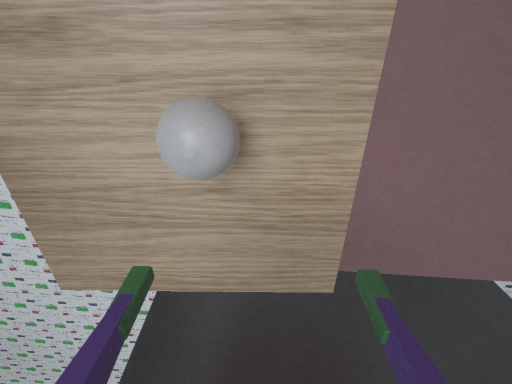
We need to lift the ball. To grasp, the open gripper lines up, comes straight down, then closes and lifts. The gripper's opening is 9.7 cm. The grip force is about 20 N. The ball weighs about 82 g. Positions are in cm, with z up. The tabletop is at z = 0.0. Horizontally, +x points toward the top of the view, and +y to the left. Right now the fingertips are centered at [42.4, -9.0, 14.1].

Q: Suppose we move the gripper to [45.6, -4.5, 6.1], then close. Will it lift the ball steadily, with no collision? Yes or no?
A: No

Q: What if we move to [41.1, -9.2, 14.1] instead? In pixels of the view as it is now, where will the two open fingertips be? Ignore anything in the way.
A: [163, 290] and [355, 293]

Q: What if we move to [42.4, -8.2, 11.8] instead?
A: [153, 241] and [328, 244]
